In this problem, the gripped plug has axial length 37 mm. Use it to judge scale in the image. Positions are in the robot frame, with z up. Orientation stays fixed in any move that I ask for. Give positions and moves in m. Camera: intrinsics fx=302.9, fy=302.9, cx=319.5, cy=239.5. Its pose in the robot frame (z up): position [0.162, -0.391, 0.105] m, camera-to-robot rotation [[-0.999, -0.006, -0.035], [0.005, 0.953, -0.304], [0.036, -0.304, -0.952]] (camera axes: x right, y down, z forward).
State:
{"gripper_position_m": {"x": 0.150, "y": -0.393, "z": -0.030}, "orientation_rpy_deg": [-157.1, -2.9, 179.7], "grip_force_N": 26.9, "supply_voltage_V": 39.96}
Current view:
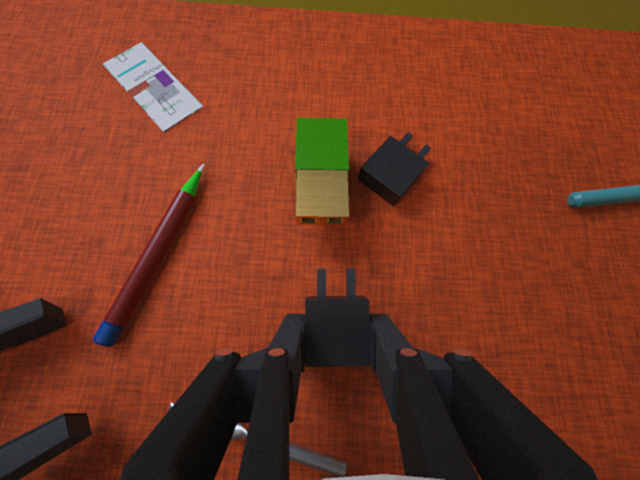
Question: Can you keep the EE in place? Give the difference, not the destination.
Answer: {"x": 0.000, "y": 0.000, "z": 0.000}
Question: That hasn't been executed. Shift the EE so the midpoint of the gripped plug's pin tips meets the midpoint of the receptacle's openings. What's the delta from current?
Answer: {"x": 0.005, "y": -0.022, "z": -0.003}
